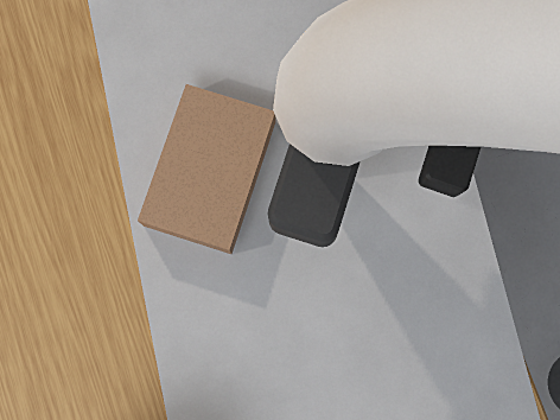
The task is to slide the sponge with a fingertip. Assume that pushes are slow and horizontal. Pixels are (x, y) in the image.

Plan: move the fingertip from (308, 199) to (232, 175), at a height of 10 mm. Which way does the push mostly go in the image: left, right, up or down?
left

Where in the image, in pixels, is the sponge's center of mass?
(208, 169)

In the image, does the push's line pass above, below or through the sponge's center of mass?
Through it

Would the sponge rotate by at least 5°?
No.
